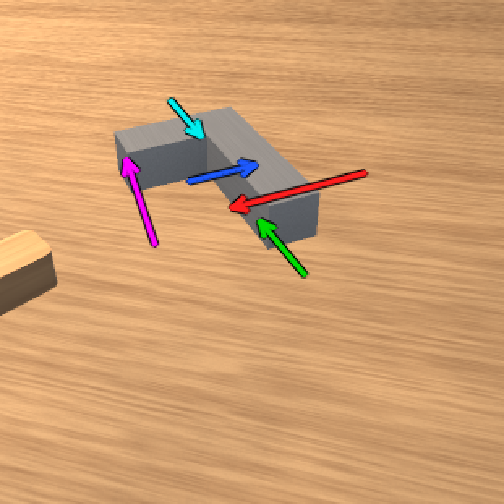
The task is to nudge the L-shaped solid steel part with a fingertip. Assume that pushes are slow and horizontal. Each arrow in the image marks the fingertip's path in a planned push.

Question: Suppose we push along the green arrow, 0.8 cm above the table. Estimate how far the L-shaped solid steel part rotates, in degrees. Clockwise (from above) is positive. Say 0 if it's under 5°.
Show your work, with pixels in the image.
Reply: The push goes from (304, 274) to (260, 221).
In the image, it goes mostly up.
The center of mass is at (219, 164). Projected to the push's height, it's at (219, 169).
The push's line passes through the center of mass.
Pushing up, through the center of mass, slides it with almost no turn.
Answer: 0
